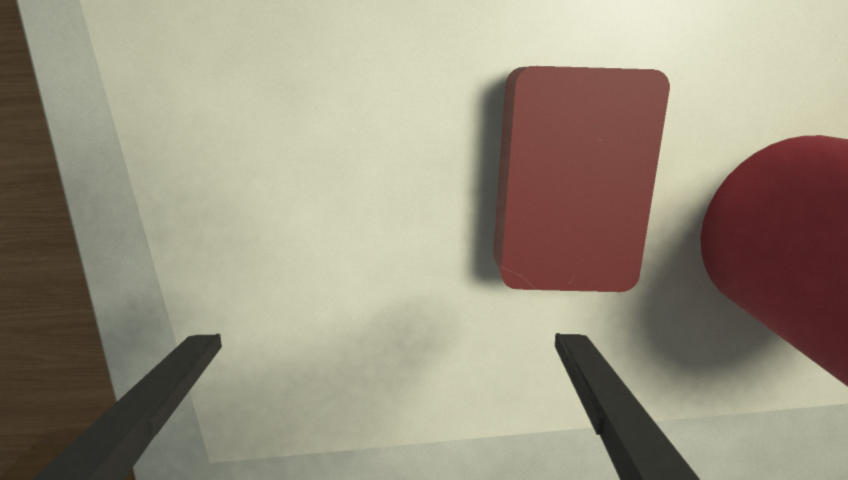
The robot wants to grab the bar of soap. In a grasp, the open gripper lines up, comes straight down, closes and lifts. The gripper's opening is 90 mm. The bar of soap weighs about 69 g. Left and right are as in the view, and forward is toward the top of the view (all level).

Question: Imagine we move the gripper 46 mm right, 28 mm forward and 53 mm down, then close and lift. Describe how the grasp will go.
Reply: It's held firmly, and lifts cleanly.
